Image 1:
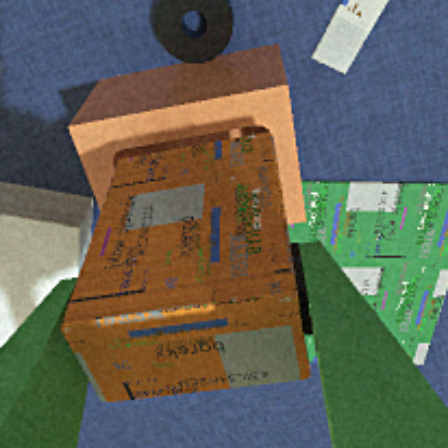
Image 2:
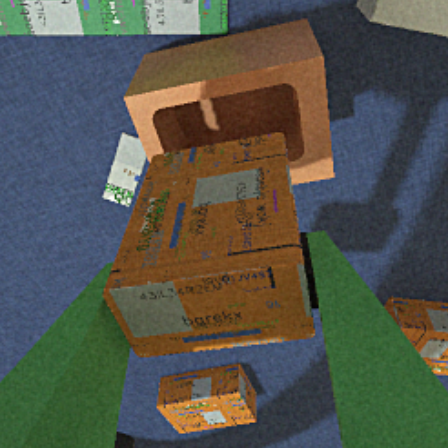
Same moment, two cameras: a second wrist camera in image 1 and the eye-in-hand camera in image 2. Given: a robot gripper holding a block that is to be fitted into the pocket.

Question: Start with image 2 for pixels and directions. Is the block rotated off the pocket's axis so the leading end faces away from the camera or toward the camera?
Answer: away

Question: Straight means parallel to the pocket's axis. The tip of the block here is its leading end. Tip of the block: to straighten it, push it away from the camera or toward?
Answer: Toward

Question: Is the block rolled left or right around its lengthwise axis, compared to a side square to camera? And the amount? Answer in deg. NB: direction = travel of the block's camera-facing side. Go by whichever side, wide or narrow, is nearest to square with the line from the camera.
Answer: left, 17°

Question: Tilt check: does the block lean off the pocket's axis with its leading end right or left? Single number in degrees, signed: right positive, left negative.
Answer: 1

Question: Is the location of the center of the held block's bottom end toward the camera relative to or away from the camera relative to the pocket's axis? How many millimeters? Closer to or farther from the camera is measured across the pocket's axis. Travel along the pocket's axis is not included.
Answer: away, 9.8 mm

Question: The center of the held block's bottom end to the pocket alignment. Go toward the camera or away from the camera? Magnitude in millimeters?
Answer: toward, 9.8 mm
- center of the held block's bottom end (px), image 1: [202, 182]
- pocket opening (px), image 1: [198, 180]
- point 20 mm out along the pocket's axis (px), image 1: [195, 206]
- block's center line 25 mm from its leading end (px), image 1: [199, 221]
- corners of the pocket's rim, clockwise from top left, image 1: [108, 151], [270, 122], [284, 208], [136, 231]
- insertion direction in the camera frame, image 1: [0.04, -0.56, 0.83]
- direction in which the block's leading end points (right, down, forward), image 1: [0.02, -0.59, 0.81]
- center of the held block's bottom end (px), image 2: [223, 175]
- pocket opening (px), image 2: [230, 135]
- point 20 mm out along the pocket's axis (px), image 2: [229, 158]
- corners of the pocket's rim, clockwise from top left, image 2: [148, 110], [295, 81], [306, 159], [174, 182]
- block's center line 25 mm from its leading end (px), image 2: [221, 206]
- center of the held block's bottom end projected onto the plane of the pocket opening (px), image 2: [224, 153]
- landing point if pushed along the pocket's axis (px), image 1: [205, 160]
